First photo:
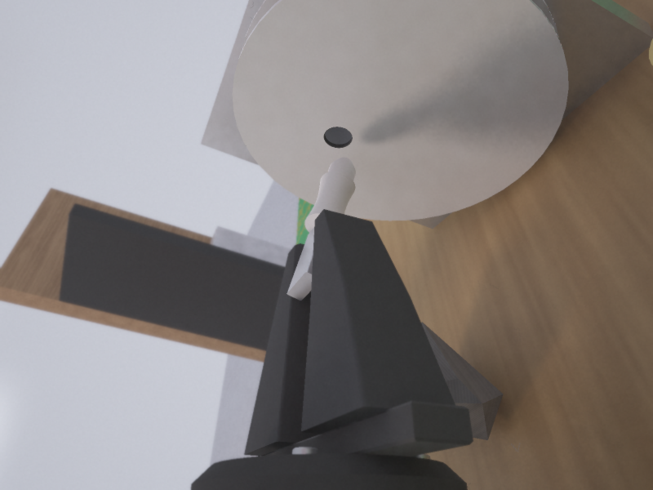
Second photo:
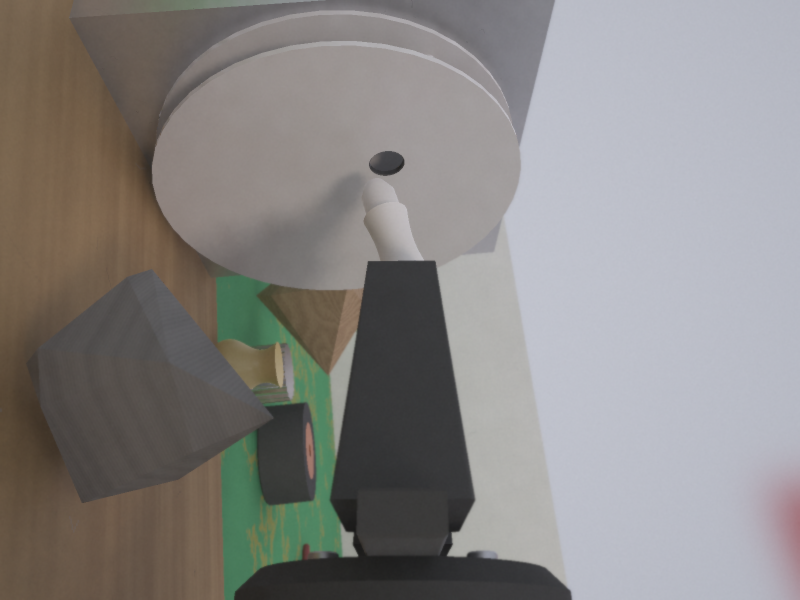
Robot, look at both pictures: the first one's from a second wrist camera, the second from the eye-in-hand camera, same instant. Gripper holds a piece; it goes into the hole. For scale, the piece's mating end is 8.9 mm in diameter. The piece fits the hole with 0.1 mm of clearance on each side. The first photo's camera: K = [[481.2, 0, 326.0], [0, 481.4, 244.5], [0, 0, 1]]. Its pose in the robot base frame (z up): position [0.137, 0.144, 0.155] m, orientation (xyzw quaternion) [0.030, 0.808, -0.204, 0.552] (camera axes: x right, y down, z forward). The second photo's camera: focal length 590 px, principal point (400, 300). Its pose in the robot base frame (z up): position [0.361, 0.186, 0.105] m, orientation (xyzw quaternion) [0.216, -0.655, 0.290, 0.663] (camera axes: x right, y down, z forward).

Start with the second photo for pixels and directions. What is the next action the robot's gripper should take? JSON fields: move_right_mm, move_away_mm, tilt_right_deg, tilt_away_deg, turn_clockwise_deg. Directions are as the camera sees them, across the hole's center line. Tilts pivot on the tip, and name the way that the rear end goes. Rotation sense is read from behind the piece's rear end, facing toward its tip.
{"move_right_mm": 3.9, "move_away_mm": 1.9, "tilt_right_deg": -11, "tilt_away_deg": -2, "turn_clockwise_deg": 0}
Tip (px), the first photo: (344, 163)
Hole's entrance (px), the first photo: (338, 137)
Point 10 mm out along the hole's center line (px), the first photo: (335, 159)
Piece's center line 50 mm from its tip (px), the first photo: (304, 285)
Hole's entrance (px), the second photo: (386, 163)
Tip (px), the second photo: (374, 185)
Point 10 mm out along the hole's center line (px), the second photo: (390, 192)
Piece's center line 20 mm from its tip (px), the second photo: (396, 247)
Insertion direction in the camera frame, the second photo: [-0.11, -0.87, 0.49]
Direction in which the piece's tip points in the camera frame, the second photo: [-0.29, -0.85, 0.44]
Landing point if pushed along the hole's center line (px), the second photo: (371, 160)
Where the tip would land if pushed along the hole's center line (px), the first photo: (346, 145)
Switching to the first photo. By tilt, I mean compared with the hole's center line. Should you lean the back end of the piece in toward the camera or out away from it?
away
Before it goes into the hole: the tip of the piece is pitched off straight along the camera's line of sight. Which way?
Away from the lens
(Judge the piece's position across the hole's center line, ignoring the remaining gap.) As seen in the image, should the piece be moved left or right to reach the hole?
Left
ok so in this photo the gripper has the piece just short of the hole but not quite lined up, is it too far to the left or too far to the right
too far to the right
